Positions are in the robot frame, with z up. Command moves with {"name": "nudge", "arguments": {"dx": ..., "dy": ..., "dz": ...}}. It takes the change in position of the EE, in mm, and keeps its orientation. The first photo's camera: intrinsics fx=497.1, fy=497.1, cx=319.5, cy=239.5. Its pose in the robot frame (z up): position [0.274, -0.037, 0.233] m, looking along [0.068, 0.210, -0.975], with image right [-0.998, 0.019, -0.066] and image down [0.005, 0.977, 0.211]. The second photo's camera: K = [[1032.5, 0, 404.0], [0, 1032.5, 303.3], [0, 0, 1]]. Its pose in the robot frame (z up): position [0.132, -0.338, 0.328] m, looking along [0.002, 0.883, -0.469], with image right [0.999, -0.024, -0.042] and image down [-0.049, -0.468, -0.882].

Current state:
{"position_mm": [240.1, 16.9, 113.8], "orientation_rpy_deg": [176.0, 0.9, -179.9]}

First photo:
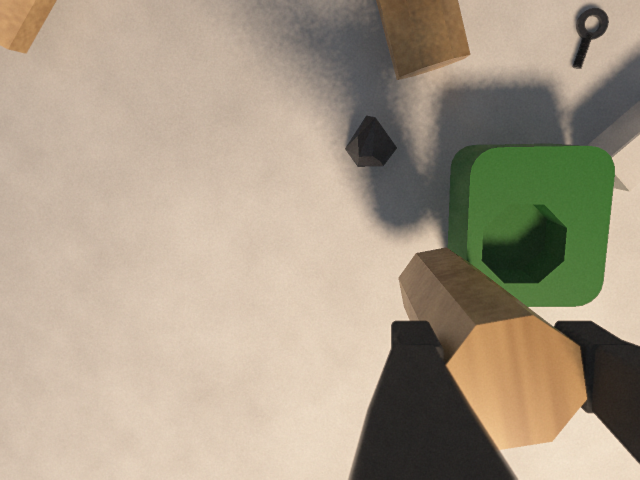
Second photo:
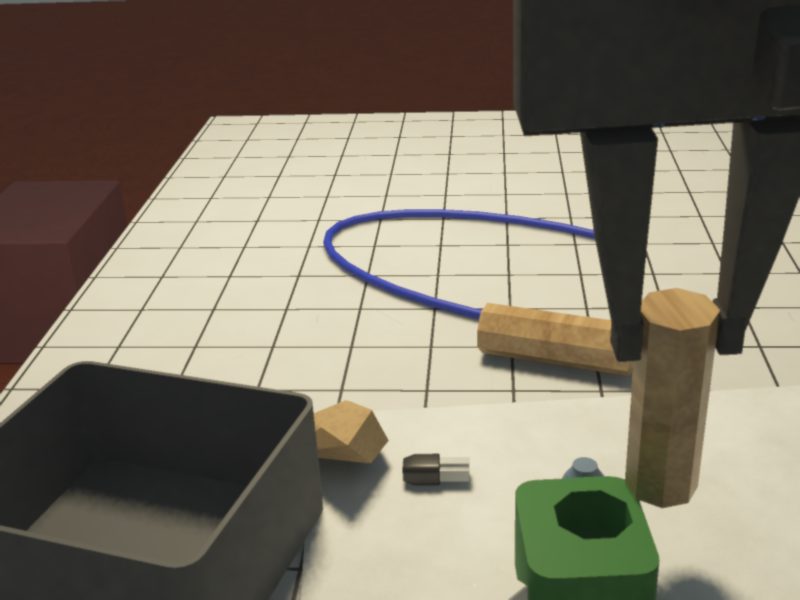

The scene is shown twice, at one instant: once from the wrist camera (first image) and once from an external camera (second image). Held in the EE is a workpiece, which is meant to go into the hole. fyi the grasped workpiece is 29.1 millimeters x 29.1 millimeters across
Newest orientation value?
[176.0, 0.9, -179.9]
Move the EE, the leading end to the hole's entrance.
{"name": "nudge", "arguments": {"dx": -33.0, "dy": -16.1, "dz": -1.5}}
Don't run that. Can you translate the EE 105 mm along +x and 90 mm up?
{"name": "nudge", "arguments": {"dx": 105.0, "dy": 0.0, "dz": 90.0}}
